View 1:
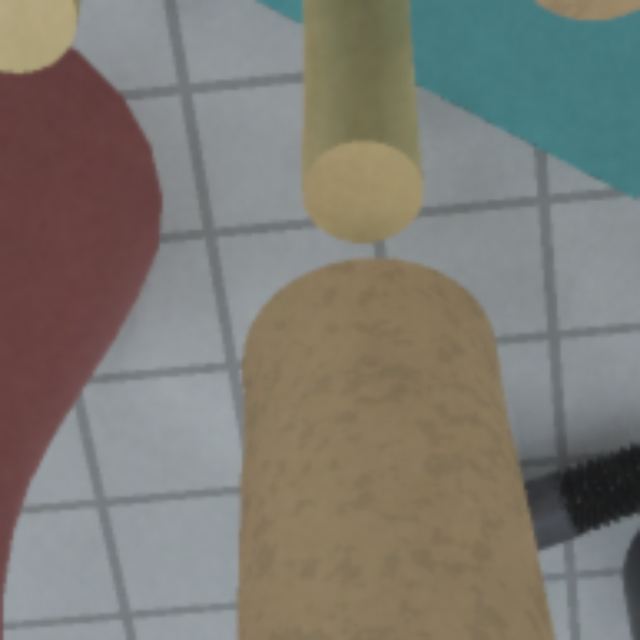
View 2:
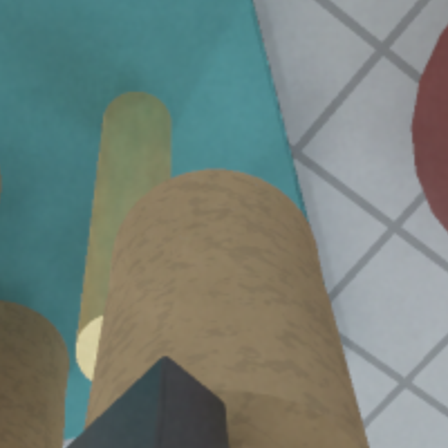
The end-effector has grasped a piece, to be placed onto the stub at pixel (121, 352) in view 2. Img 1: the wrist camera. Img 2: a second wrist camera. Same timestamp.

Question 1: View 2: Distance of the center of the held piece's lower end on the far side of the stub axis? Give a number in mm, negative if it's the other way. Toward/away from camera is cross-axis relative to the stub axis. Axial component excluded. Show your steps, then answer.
View 2: leading end at (215, 266), stub at (121, 352)
View 1: leading end at (369, 357), stub at (363, 193)
Let g be the gap along the axis, d the offset away from view 2's camera, and s the offset to the right in view 2
s ≈ 8.6 mm
In view 2 it looks -8.5 mm out along the axis: 0.5 g + 0.86 d - 0.05 s = -8.5
In view 1 it looks 12.2 mm out along the axis: 0.55 g - 0.64 d + 0.54 s = 12.2
Solving: g = 1.7 mm, d = -10.4 mm
Answer: -10.4

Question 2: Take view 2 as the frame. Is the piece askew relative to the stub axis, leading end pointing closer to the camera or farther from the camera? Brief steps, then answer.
Leading end at (215, 266)
20 mm back along its center line: (220, 368)
If it were straight, that would be at (219, 379)
The difference has a component of 11.2 px closer to the camera
At about 10.63 px/mm, that's 11.2 / 10.63 = 1.1 mm
Its rear end leans asin(1.1 / 20) = 3° that way, so its leading end points farther from the camera
Answer: farther

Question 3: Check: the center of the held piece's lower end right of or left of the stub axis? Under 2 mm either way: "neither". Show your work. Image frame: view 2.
Leading end at (215, 266), stub at (121, 352)
Gap along the axis ≈ 1.7 mm
Pushed straight on, it lands at (215, 258)
Its miss has a component of 91.6 px right
Scale that way ≈ 10.63 px/mm
Offset = 91.6 / 10.63 = 8.6 mm
Answer: right
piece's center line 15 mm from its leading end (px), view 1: (381, 495)
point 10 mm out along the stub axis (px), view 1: (366, 272)
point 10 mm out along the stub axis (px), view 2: (117, 408)
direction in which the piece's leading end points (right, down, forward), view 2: [-0.06, -0.52, 0.85]
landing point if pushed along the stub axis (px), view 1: (368, 343)

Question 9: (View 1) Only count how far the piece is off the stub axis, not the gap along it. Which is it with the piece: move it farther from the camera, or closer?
Move it closer to the camera, 13.5 mm.

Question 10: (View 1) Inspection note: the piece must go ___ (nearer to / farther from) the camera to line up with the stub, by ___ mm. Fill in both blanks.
Nearer to, 13.5 mm
